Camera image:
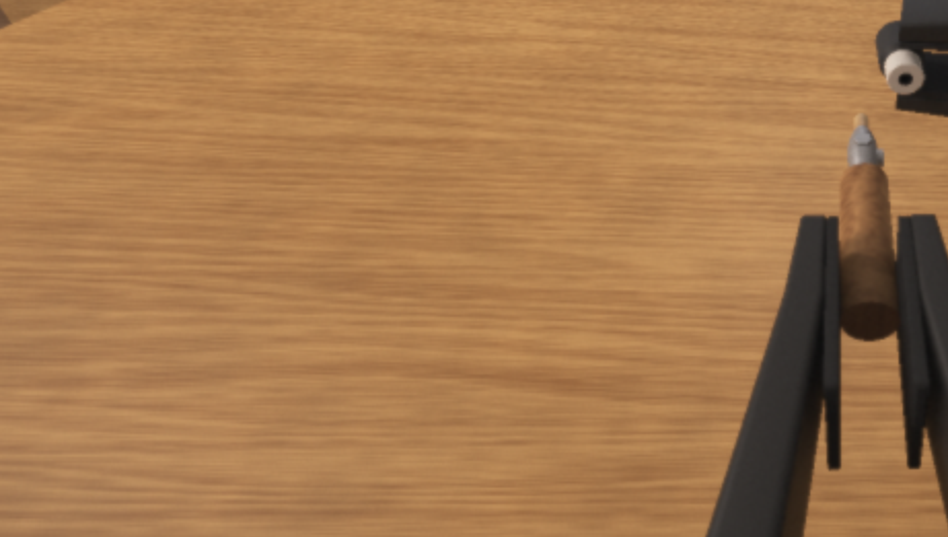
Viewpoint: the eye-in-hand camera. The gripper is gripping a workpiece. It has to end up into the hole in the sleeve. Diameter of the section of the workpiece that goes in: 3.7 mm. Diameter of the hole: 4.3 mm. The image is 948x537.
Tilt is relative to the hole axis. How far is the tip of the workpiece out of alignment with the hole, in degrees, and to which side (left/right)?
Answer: 2 degrees, right
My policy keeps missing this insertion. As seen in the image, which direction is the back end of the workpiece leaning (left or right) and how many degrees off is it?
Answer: Left, 2 degrees
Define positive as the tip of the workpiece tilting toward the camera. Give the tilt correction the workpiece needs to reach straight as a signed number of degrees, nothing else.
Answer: 2
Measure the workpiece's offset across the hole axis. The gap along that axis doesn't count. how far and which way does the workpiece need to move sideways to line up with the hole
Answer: 13.4 mm right
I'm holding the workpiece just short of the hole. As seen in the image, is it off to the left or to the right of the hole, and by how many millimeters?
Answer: To the left, 13.4 mm
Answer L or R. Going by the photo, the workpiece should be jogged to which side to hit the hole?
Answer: R
